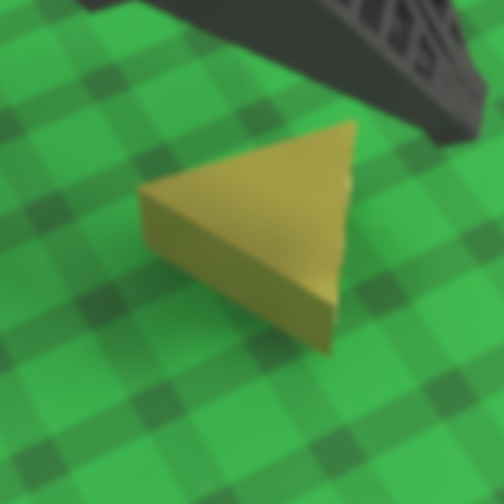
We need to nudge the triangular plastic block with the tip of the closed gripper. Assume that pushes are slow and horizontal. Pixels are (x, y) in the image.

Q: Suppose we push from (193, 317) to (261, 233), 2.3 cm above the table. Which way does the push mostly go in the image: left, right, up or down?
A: up

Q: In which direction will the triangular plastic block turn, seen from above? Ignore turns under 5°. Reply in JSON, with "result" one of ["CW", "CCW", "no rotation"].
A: {"result": "no rotation"}
